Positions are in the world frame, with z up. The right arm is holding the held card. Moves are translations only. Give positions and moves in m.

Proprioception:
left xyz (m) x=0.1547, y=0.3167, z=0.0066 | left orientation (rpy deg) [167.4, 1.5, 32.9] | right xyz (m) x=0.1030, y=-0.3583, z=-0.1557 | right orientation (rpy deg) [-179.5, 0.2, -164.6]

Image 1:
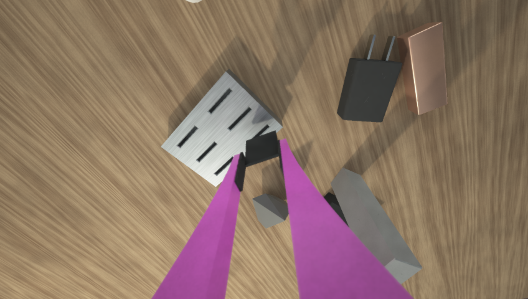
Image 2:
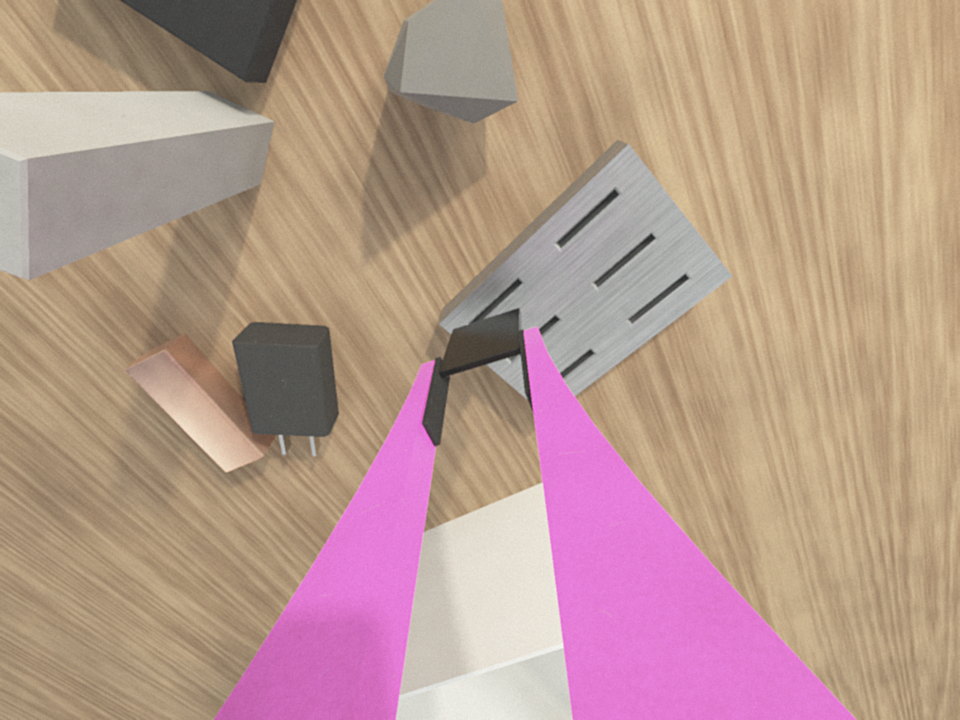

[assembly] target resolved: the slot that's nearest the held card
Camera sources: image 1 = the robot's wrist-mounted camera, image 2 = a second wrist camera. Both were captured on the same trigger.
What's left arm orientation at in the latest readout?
[167.4, 1.5, 32.9]
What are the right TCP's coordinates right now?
x=0.1030, y=-0.3583, z=-0.1557
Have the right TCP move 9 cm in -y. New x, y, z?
x=0.1030, y=-0.4483, z=-0.1557
